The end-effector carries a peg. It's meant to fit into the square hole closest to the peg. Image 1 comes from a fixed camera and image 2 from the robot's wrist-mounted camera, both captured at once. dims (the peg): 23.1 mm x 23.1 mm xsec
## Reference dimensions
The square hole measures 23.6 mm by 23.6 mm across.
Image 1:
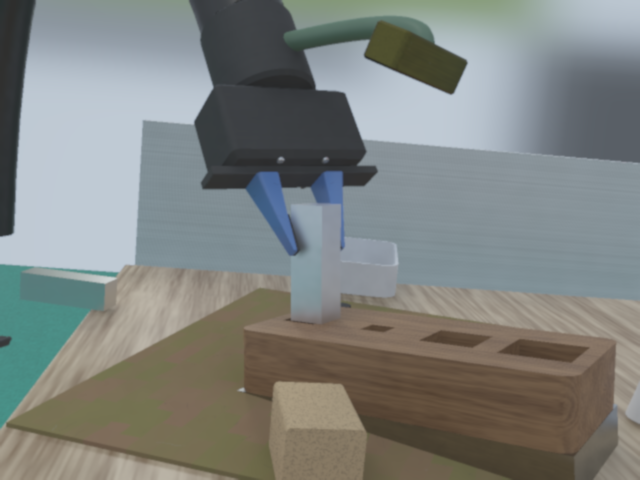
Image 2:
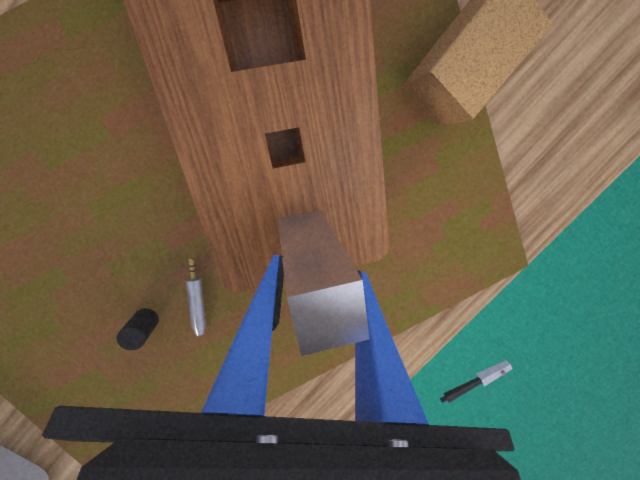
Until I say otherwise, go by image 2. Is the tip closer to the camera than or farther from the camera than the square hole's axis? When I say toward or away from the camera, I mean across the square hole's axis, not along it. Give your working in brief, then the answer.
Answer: Image 2: tip at (303, 234), square hole at (305, 244)
Image 1: tip at (315, 319), square hole at (307, 319)
Let g be the gap along the axis, d the offset away from image 2's camera, and s the offset to the right in image 2
s ≈ 0.7 mm
In image 2 it looks -5.5 mm out along the axis: 0.41 g + 0.91 d = -5.5
In image 1 it looks 0.0 mm out along the axis: 0.98 g + 0.09 d - 0.18 s = 0.0
Solving: g = 0.7 mm, d = -6.4 mm
So: Closer
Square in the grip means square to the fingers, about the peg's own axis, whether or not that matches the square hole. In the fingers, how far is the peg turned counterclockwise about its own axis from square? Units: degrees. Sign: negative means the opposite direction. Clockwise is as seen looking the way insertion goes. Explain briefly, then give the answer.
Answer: Across its tip, its midline runs from (282, 238) to (324, 229)
Square in the fingers, that would run from (282, 229) to (323, 238)
So it's rolled about 26° counterclockwise
So: 26
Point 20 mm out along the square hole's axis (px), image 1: (307, 288)
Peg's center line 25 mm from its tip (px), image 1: (315, 281)
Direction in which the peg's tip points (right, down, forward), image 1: [0.00, 0.99, 0.10]
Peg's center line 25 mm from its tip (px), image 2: (309, 253)
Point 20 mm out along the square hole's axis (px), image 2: (310, 260)
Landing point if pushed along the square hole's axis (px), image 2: (303, 233)
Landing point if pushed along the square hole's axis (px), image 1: (315, 320)
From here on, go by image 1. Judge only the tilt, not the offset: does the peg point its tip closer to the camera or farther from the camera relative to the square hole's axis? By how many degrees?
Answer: 0°
